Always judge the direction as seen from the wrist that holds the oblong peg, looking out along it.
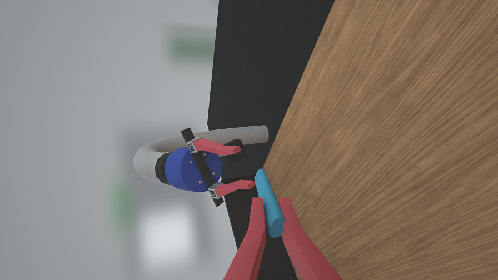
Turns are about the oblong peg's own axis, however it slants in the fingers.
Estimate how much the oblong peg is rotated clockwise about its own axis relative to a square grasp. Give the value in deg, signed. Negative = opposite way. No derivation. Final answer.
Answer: 22
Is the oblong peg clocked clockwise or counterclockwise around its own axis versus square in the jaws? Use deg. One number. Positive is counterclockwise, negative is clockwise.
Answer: -22
